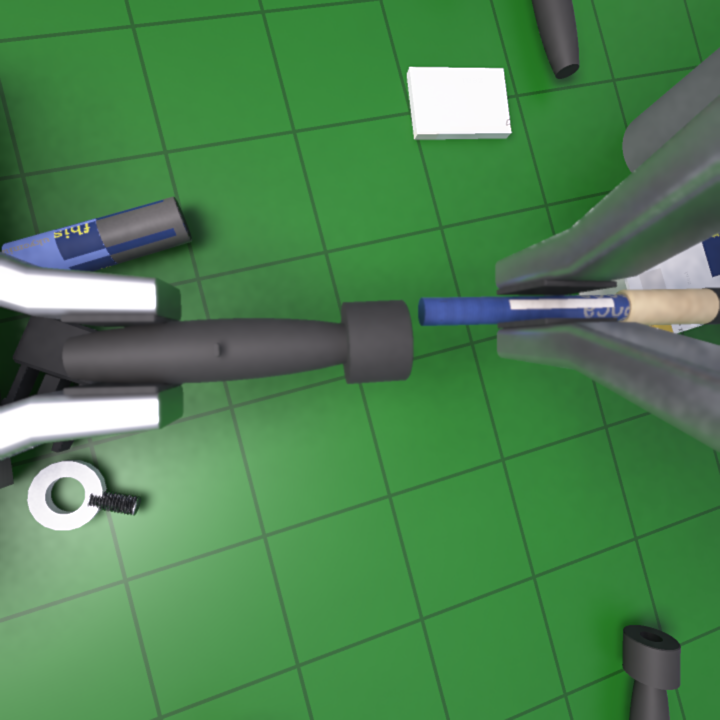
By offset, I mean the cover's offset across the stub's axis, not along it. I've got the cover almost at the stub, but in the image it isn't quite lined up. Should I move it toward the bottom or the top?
top
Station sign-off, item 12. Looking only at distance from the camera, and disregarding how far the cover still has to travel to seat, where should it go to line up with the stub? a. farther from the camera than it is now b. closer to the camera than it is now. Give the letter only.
a
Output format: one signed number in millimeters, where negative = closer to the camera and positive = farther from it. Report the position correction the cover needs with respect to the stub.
8.1
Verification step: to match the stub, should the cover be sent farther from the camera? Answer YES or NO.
YES
